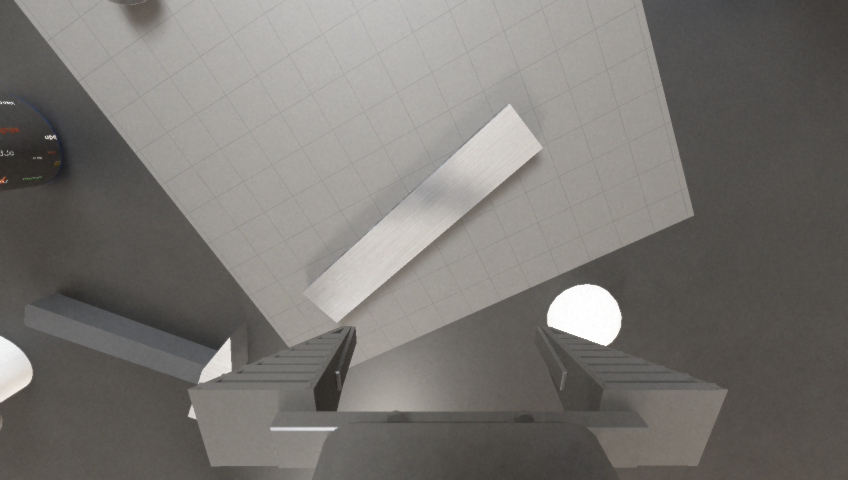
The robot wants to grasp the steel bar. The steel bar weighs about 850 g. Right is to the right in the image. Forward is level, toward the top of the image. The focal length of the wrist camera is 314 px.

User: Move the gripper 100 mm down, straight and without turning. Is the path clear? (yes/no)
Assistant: yes

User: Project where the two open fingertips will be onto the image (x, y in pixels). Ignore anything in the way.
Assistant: [383, 250] and [489, 251]

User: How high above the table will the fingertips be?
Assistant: 29 mm
